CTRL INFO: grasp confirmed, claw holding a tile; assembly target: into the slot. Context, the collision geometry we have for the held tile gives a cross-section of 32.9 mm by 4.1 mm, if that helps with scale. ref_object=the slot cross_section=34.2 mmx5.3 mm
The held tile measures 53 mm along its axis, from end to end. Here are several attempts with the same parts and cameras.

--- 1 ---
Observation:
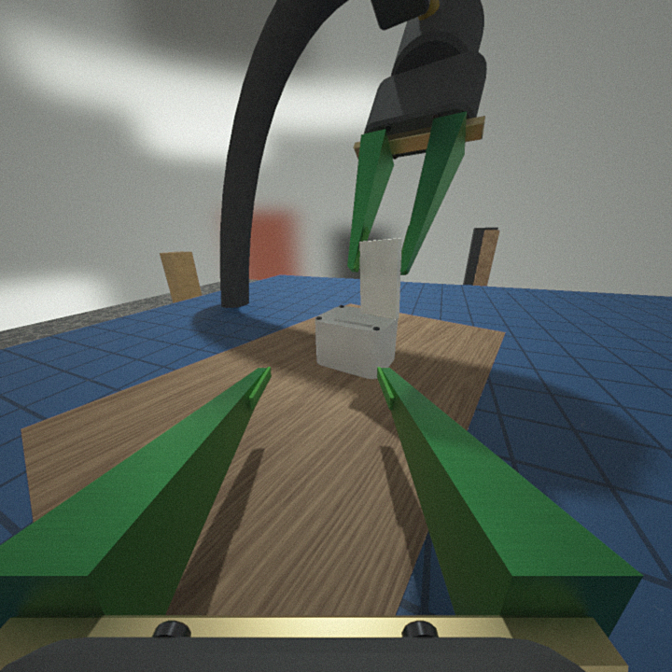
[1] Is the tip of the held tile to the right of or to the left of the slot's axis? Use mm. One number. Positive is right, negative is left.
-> +20.0

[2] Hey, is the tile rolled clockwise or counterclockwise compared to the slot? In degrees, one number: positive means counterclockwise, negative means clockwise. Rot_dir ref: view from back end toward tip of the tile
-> -18

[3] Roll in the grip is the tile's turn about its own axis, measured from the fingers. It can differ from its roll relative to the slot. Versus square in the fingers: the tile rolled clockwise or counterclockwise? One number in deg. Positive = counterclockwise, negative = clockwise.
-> -18
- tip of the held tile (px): (378, 315)
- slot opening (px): (352, 322)

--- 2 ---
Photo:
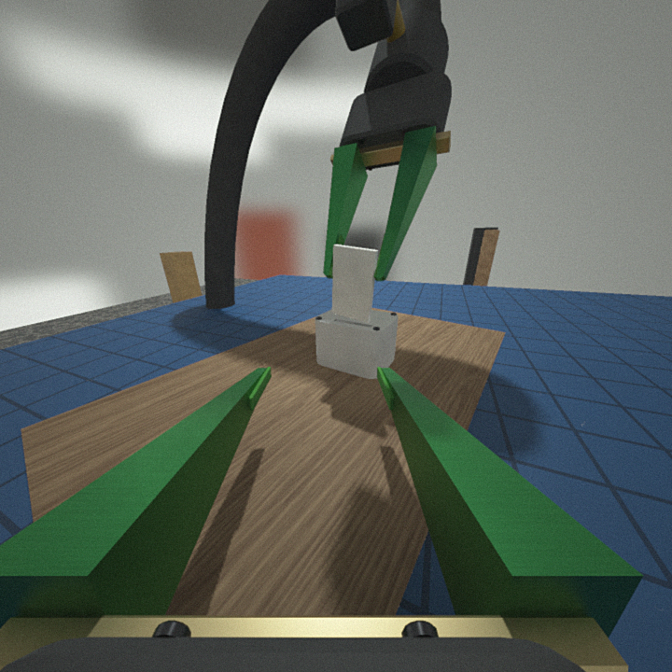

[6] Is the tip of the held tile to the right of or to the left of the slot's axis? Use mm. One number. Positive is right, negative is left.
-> -1.9

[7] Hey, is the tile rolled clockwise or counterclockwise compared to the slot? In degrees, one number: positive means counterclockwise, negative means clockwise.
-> -3

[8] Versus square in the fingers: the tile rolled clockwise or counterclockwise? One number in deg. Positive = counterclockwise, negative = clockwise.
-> -5
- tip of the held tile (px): (350, 317)
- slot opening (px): (352, 322)

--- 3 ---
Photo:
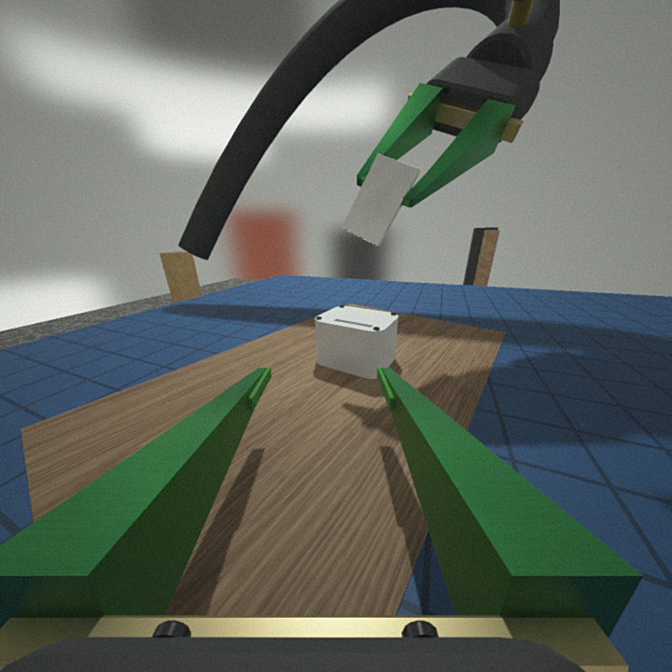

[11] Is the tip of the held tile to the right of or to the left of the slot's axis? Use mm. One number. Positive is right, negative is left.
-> +4.1

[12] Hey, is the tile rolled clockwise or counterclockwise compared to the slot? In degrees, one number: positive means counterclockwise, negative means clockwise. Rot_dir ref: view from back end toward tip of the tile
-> 0

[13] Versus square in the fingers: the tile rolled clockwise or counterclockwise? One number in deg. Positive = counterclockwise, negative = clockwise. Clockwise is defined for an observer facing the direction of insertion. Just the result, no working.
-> 0
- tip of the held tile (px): (360, 236)
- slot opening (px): (352, 322)

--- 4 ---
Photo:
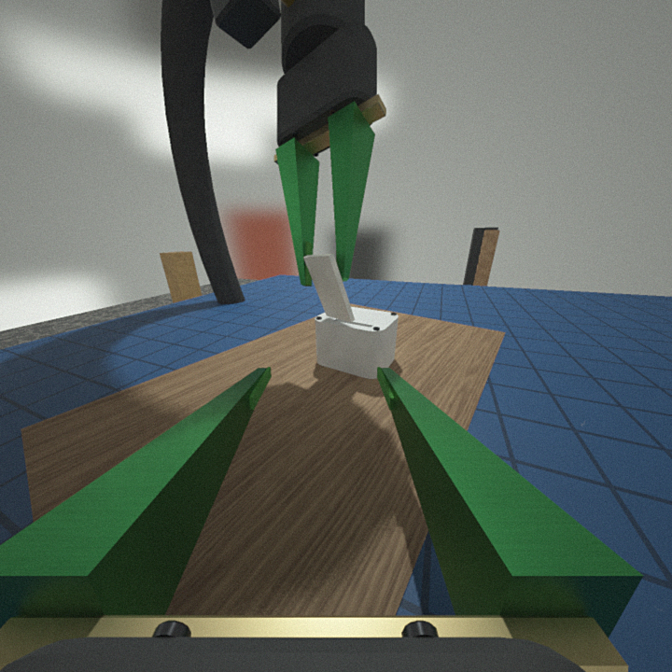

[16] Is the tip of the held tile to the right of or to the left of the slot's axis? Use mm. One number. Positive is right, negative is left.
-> -10.5

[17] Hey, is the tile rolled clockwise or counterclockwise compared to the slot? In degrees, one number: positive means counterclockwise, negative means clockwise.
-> -21

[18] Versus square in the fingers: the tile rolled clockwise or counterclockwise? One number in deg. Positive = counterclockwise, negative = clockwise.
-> -21
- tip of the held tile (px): (340, 318)
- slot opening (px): (352, 322)

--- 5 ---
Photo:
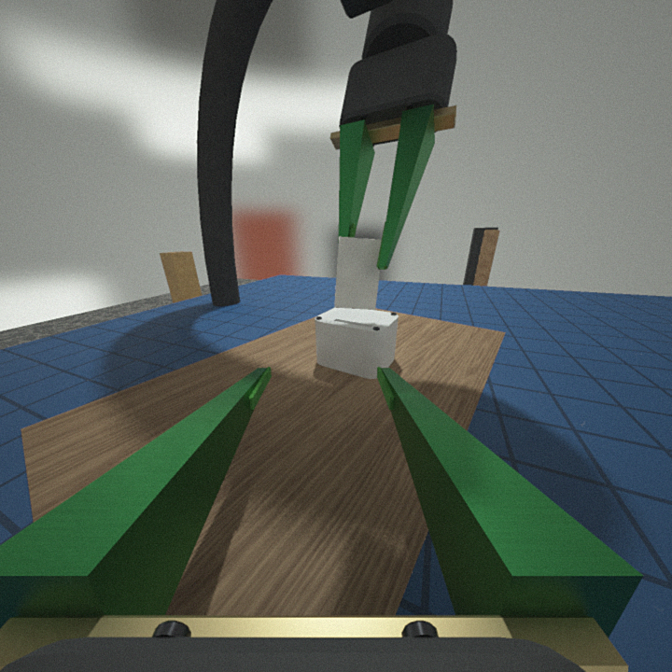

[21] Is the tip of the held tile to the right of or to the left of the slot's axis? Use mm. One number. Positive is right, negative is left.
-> +1.3

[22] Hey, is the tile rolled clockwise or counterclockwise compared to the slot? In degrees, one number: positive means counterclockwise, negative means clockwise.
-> +32

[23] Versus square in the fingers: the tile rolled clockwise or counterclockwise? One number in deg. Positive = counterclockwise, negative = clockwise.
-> +28
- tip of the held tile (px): (354, 308)
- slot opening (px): (352, 322)
